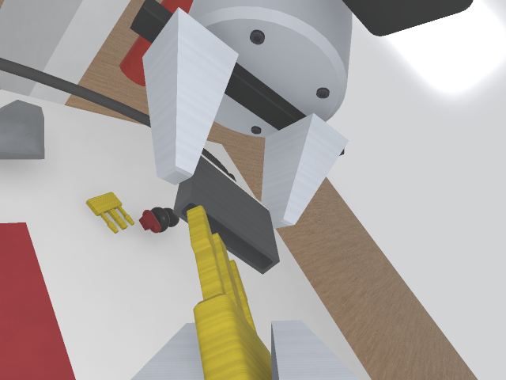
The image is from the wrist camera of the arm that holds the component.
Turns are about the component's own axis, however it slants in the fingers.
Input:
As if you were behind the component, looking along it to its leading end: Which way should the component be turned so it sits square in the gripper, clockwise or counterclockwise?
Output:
Clockwise
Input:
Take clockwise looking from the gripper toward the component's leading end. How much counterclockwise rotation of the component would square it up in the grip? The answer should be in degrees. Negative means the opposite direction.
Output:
-15
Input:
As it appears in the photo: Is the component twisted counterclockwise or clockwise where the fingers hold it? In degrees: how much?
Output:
15° counterclockwise
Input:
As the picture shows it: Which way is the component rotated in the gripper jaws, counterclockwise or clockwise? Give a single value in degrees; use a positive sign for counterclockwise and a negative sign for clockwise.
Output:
15
